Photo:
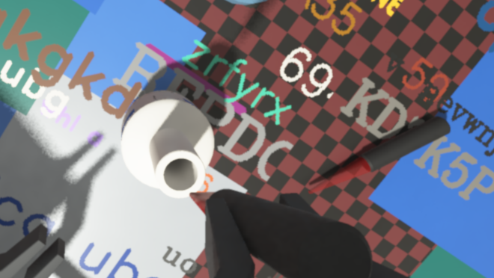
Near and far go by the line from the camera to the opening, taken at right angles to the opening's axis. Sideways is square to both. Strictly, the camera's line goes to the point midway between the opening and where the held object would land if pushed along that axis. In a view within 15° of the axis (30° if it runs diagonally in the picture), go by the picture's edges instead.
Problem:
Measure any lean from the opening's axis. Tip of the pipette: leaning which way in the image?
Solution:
Left

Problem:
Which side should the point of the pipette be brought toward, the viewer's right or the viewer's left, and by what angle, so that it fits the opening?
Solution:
The viewer's right, 10.2°

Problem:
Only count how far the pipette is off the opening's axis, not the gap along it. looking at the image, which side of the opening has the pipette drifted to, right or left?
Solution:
right

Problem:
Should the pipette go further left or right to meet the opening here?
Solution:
left

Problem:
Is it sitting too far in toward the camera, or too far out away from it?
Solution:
Too far out away from it

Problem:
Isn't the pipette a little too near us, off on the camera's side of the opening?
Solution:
No

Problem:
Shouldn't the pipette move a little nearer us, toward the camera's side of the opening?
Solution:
Yes

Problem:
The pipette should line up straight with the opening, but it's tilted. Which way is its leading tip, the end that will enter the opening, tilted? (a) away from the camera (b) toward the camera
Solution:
a

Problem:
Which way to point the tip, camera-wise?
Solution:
Toward the camera.

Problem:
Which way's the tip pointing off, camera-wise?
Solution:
Away from the camera.
